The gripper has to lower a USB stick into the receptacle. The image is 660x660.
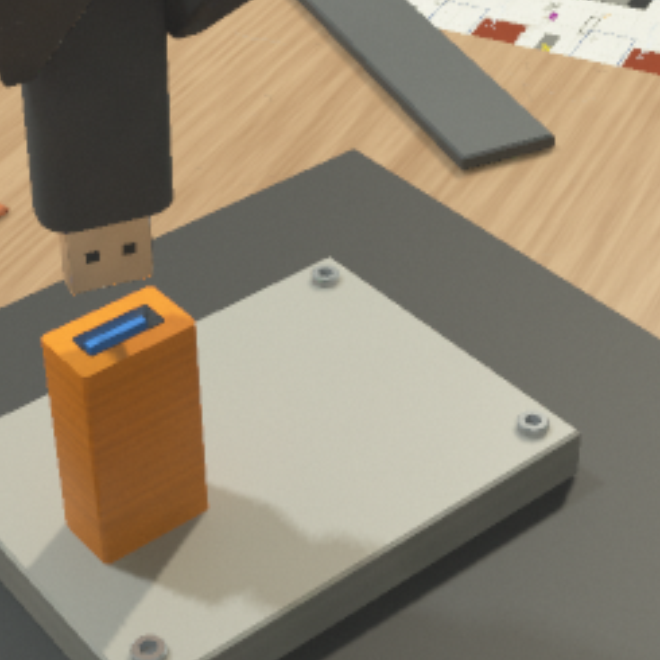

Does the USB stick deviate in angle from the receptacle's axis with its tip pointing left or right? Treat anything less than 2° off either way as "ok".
ok

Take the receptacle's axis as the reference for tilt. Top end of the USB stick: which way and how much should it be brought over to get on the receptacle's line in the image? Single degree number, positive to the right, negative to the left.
-2°

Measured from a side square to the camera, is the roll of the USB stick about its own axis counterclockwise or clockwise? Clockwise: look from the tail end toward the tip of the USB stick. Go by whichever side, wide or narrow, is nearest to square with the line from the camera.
counterclockwise

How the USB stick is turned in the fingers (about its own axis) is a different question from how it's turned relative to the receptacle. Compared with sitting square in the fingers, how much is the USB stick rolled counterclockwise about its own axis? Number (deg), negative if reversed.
-7

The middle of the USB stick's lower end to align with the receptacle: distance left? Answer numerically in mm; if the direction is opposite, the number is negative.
-0.7

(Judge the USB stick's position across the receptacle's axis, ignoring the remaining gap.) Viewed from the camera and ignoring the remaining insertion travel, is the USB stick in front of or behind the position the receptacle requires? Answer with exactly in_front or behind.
behind

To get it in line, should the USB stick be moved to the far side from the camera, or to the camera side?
To the camera side, 1.4 mm.

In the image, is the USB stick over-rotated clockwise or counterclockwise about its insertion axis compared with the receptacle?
clockwise

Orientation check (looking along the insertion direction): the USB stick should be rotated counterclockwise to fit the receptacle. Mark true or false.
True
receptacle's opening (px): (118, 330)
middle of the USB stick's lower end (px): (108, 277)
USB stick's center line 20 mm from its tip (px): (100, 156)
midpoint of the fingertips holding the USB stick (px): (91, 32)
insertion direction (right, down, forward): [0.04, 0.83, 0.55]
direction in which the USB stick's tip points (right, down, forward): [0.01, 0.83, 0.55]
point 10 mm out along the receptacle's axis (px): (113, 273)
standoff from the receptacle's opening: 8.3 mm
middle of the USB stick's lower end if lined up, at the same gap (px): (114, 283)
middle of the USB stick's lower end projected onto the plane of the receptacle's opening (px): (113, 324)
